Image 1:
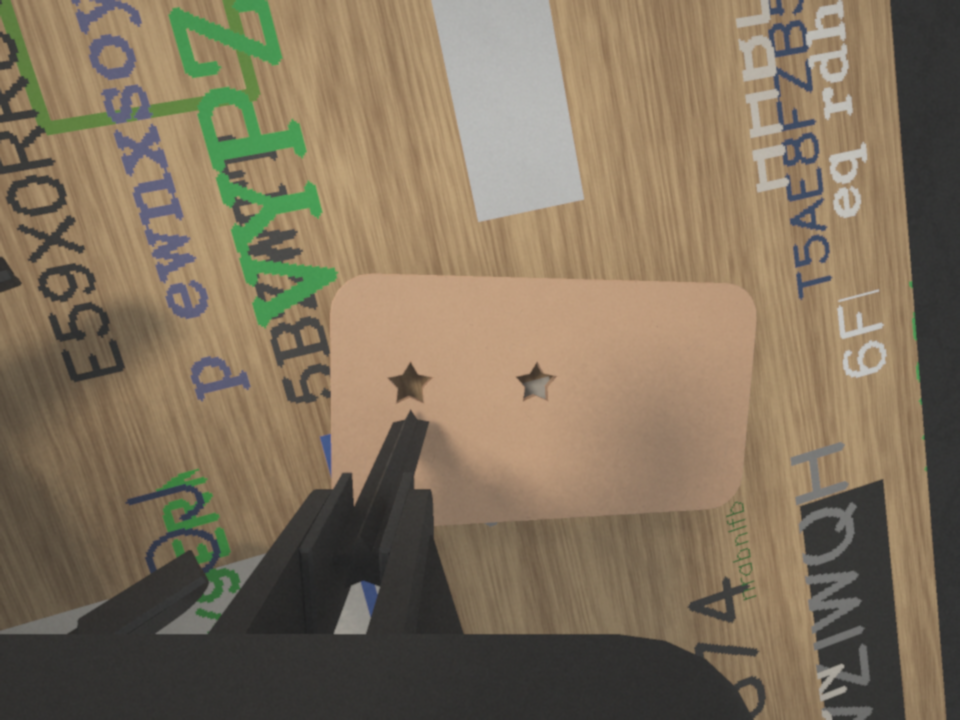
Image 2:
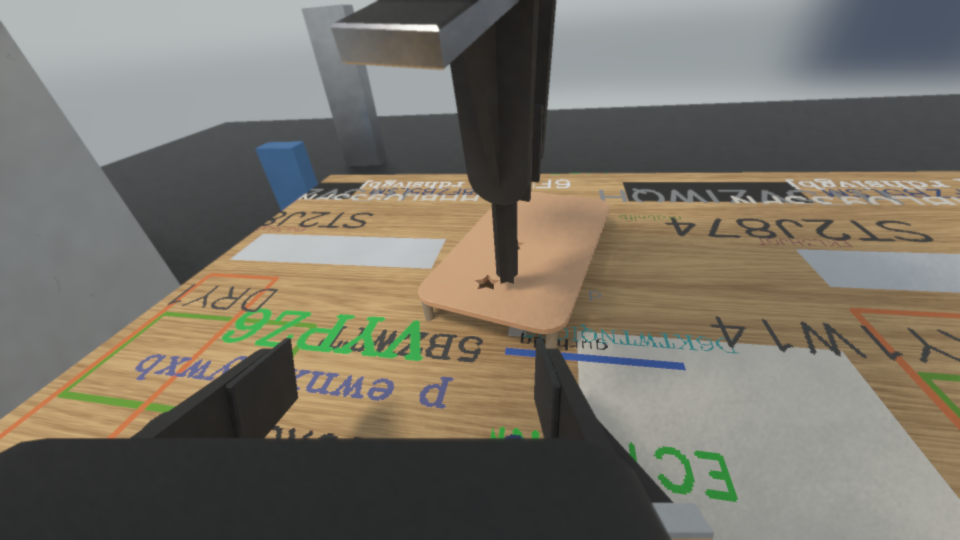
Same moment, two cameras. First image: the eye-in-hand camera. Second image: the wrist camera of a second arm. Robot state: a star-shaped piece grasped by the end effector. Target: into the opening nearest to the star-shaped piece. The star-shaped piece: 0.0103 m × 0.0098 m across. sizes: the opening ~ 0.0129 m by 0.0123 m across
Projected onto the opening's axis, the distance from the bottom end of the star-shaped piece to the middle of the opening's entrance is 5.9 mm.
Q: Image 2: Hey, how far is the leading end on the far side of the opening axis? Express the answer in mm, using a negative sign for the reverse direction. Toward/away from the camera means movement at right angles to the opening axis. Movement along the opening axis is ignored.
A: -4.7
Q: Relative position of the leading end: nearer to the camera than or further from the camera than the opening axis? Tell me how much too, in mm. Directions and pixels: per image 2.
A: Nearer, 4.7 mm
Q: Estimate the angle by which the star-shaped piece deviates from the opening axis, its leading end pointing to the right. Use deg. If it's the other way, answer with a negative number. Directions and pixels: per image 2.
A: 0
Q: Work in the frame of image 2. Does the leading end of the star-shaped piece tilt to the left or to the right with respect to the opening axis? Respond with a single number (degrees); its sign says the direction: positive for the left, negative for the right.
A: 0
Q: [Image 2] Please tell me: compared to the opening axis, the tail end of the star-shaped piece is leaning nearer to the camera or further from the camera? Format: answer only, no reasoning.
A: Nearer
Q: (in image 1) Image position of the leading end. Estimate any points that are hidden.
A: [411, 427]
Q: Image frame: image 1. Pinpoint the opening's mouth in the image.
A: [410, 385]
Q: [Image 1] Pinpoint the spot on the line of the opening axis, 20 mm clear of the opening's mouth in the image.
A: [417, 399]
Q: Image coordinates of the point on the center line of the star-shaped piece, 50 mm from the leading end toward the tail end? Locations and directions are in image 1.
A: [381, 510]
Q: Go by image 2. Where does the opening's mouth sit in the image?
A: [486, 282]
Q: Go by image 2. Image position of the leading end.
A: [507, 277]
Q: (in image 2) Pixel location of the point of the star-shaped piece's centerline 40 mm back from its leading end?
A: [504, 211]
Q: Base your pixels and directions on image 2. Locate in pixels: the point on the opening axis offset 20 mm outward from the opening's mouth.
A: [484, 248]
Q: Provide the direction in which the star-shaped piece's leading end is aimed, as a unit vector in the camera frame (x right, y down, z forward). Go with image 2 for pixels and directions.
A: [0.08, 0.67, 0.74]
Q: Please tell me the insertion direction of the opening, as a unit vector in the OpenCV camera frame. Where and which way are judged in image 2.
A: [0.08, 0.82, 0.57]
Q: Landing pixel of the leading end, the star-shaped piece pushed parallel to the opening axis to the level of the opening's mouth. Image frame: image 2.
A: [507, 286]
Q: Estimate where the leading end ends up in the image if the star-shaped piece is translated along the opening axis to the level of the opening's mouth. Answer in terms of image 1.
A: [409, 422]
